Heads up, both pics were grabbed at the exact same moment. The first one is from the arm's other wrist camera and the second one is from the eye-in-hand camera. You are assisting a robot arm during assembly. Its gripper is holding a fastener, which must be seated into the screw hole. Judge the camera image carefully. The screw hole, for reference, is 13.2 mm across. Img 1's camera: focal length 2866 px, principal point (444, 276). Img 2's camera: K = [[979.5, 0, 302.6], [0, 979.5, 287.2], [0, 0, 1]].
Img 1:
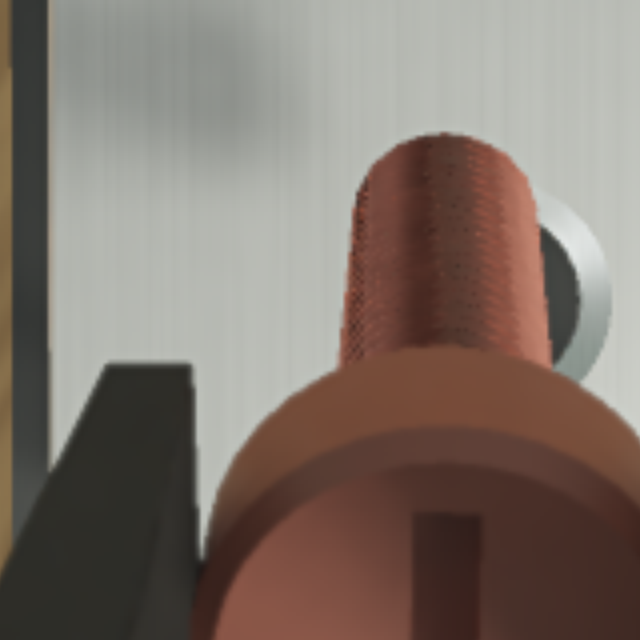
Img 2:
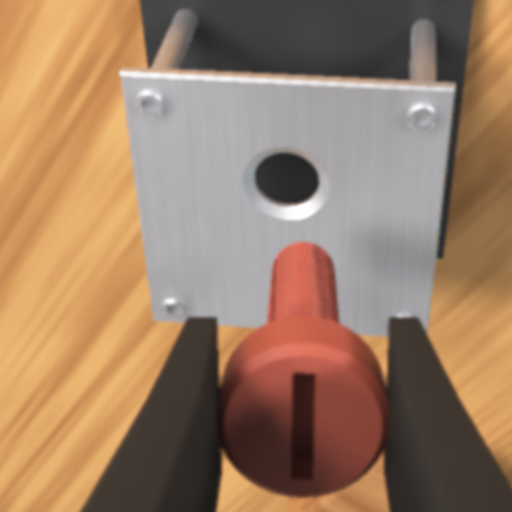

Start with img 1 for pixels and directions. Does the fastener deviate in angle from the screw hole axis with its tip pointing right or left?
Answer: right

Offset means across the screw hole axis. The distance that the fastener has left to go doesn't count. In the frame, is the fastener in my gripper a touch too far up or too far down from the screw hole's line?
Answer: up

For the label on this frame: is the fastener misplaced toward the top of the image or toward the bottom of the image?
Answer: Top

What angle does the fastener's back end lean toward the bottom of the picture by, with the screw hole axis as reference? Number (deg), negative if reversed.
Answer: 20

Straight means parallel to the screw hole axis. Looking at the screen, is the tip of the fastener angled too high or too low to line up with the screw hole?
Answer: Too high
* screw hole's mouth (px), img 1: (491, 301)
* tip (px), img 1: (444, 217)
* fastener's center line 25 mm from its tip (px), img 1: (444, 368)
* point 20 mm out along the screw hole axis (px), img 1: (528, 310)
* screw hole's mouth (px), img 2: (286, 183)
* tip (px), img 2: (303, 270)
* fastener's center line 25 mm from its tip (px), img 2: (303, 322)
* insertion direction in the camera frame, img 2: [0.10, -0.64, 0.76]
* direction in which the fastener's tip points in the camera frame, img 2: [0.00, -0.35, 0.94]
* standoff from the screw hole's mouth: 19.4 mm
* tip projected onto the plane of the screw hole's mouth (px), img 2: (312, 209)
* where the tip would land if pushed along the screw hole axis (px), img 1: (416, 217)

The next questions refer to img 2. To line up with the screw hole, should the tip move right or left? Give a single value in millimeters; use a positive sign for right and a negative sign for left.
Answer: -6.1

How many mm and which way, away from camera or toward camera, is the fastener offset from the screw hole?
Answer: 5.1 mm away from the camera.

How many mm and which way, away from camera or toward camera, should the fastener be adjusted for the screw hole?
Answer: 5.1 mm toward the camera.

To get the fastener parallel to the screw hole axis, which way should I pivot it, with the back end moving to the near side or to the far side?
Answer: far side
